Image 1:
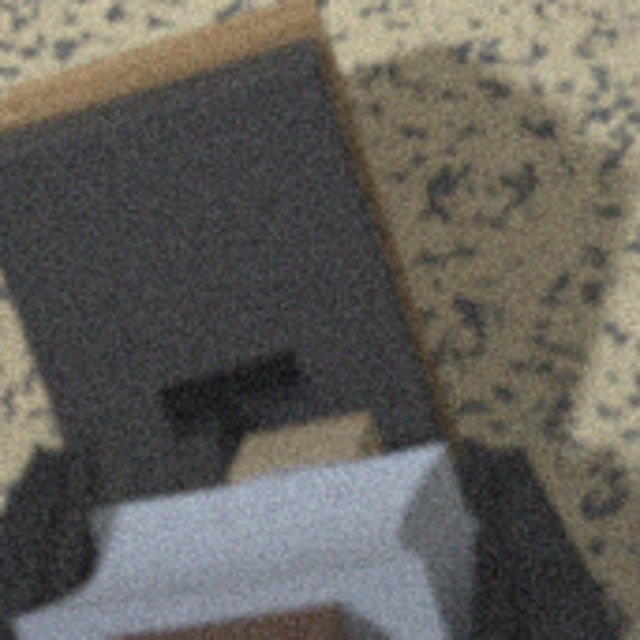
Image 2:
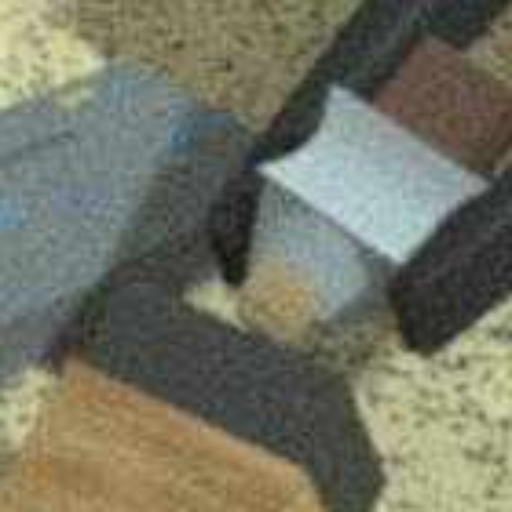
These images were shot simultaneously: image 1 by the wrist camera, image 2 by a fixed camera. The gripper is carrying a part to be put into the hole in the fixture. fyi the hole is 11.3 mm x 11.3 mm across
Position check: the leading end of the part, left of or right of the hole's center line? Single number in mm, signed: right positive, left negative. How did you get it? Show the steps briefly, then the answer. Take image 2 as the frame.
Leading end at (261, 338), hole at (273, 399)
Gap along the axis ≈ 7.4 mm
Pushed straight in, it lands at (235, 386)
Its miss has a component of 40.1 px left
Scale that way ≈ 7.68 px/mm
Offset = 40.1 / 7.68 = 5.2 mm
=> -5.2
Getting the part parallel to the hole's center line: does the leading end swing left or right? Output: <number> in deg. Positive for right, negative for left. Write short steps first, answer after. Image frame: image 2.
Leading end at (261, 338)
30 mm back along its center line: (402, 172)
If it were straight, that would be at (364, 151)
The difference has a component of 43.7 px right
At about 7.46 px/mm, that's 43.7 / 7.46 = 5.9 mm
Its tail end leans asin(5.9 / 30) = 11° that way, so its leading end points left
=> 11
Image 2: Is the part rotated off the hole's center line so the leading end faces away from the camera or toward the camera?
Away
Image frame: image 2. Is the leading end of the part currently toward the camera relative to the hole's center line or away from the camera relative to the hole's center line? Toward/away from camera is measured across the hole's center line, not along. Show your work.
Image 2: leading end at (261, 338), hole at (273, 399)
Image 1: leading end at (330, 468), hole at (249, 433)
Let g be the gap along the axis, d the offset away from image 2's camera, and s the offset to the right in image 2
s ≈ -5.2 mm
In image 2 it looks 6.4 mm out along the axis: 0.98 g - 0.22 d = 6.4
In image 1 it looks 2.6 mm out along the axis: 0.36 g + 0.74 d + 0.57 s = 2.6
Solving: g = 7.4 mm, d = 3.9 mm
=> Away
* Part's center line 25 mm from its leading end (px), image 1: (270, 629)
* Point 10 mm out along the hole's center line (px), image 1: (247, 478)
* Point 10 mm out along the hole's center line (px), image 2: (308, 334)
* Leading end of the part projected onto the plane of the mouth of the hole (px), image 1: (327, 435)
